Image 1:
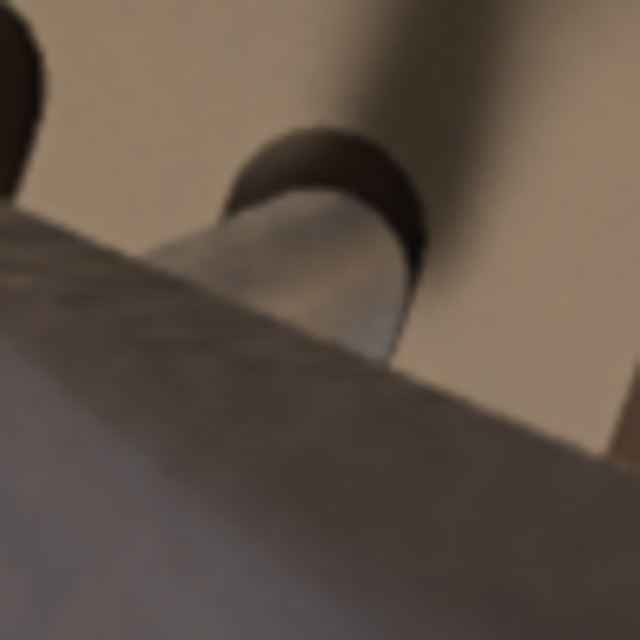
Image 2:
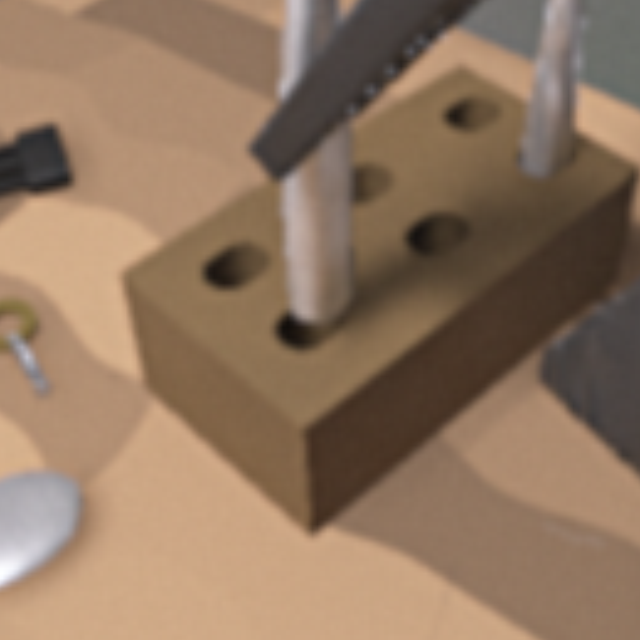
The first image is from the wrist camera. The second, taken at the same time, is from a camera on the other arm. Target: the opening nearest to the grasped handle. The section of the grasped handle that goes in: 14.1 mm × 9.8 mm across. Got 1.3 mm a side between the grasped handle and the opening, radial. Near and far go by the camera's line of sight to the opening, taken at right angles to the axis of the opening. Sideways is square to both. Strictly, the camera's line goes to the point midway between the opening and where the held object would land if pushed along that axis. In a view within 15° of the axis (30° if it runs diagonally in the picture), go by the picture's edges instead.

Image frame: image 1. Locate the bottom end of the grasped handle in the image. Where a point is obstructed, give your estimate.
(331,306)
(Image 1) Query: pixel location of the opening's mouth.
(311,270)
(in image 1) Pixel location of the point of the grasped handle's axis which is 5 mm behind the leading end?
(299,322)
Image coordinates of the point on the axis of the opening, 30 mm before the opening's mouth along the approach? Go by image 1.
(91,371)
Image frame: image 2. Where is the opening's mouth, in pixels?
(310,323)
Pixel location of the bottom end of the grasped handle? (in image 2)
(322,311)
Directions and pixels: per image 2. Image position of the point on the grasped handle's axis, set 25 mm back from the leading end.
(319,221)
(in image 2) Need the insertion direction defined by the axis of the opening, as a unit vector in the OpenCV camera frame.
[-0.04, 0.70, 0.72]
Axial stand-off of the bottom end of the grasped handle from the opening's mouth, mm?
6 mm
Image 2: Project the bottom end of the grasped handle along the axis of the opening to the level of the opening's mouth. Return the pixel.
(323,331)
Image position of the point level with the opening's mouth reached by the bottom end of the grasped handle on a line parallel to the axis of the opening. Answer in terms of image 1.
(370,286)
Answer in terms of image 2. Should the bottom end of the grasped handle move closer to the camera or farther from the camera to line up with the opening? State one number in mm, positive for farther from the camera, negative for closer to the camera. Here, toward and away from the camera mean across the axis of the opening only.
+2
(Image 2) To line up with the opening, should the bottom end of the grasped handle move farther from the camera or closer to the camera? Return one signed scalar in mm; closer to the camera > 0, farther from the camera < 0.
-2
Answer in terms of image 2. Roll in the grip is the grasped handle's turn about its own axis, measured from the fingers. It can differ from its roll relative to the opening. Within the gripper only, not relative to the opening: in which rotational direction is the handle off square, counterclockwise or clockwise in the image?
Clockwise
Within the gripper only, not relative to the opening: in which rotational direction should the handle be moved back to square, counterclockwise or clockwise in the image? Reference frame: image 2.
Counterclockwise
